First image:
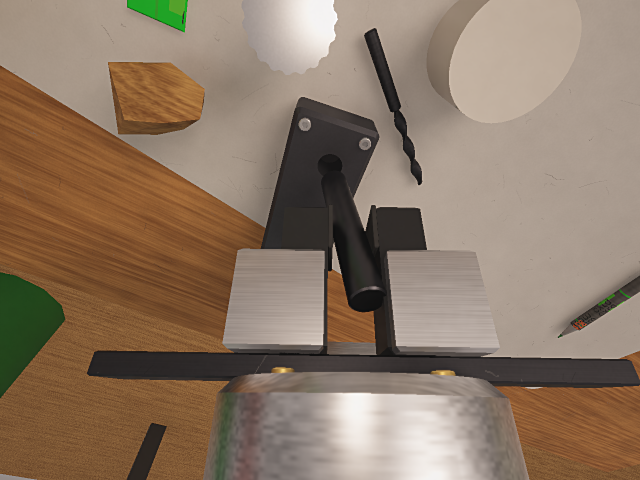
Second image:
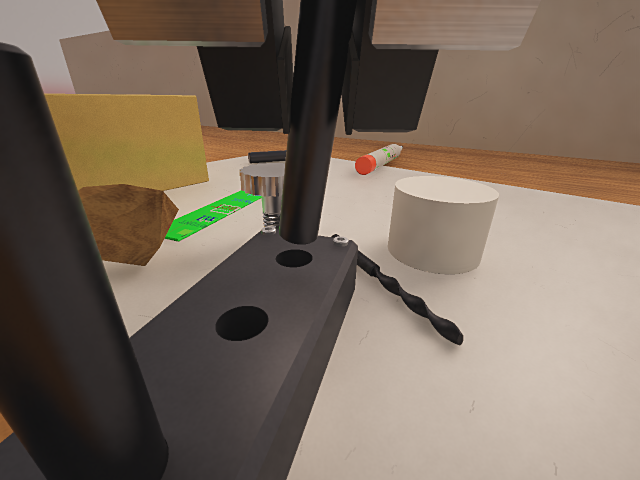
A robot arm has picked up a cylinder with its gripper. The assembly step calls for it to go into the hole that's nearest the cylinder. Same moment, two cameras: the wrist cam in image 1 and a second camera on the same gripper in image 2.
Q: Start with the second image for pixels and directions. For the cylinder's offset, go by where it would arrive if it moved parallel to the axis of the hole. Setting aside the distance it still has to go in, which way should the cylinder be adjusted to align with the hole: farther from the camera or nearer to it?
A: Farther

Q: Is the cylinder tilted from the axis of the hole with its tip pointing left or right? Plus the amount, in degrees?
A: 8° left

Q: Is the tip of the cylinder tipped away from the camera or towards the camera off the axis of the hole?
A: Away

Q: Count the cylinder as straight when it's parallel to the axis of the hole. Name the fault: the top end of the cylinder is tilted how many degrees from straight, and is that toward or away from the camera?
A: 4 degrees toward the camera

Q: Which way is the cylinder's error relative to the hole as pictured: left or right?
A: Right

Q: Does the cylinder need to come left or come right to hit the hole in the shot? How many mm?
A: Left, 1 mm

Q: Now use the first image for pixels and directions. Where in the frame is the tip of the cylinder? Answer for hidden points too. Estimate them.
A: (333, 181)

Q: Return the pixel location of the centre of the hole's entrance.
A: (329, 166)

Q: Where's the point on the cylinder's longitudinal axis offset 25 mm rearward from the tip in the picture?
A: (343, 216)

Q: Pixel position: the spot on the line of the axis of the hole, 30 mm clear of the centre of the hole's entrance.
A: (330, 199)

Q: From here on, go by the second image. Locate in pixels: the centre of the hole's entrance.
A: (294, 257)

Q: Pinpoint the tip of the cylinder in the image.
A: (298, 235)

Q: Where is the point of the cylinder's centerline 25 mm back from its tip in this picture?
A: (309, 144)

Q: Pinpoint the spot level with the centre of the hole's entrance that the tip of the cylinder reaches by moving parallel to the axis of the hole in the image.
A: (298, 263)

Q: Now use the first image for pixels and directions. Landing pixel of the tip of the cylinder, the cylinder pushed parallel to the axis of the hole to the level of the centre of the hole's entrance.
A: (333, 172)
